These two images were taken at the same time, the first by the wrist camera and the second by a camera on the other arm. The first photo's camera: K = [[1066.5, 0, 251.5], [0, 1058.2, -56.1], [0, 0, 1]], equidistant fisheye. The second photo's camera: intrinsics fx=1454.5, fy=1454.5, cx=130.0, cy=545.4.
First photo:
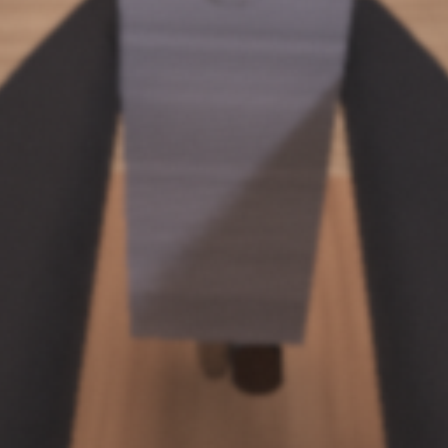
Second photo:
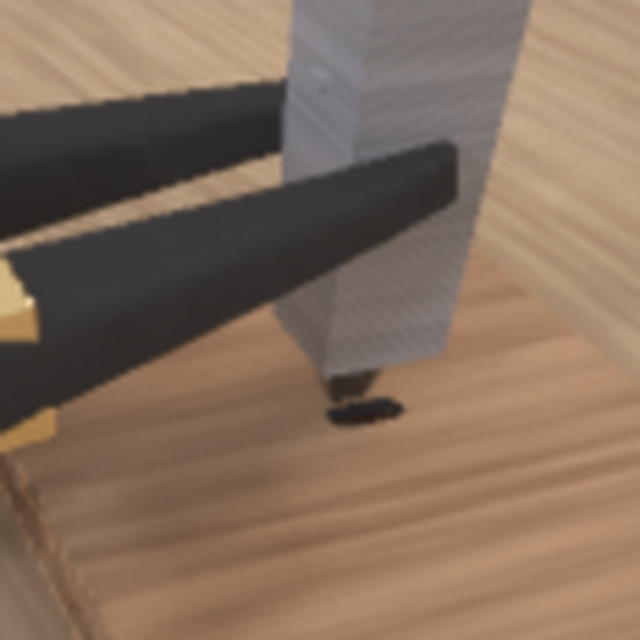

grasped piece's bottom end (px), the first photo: (214, 362)
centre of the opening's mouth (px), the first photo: (257, 360)
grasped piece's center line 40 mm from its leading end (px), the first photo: (230, 68)
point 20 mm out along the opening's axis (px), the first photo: (261, 229)
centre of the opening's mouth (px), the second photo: (365, 412)
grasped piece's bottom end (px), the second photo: (346, 395)
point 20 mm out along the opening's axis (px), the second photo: (378, 300)
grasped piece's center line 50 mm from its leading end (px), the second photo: (393, 94)
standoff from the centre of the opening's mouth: 0.3 mm
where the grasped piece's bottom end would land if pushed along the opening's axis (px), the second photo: (346, 396)
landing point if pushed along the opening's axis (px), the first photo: (214, 363)
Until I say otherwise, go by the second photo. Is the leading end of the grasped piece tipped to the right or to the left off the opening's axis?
left
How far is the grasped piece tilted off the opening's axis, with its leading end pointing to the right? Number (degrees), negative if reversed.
-2
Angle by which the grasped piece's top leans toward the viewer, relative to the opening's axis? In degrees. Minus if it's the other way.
1
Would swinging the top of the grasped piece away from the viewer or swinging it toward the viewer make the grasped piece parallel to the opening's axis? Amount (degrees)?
away, 1 degree
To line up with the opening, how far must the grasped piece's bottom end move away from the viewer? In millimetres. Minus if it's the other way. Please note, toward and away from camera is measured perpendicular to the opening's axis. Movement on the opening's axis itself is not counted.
-4.2
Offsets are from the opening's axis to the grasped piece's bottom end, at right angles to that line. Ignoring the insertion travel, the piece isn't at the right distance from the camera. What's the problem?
It's too far from the camera.
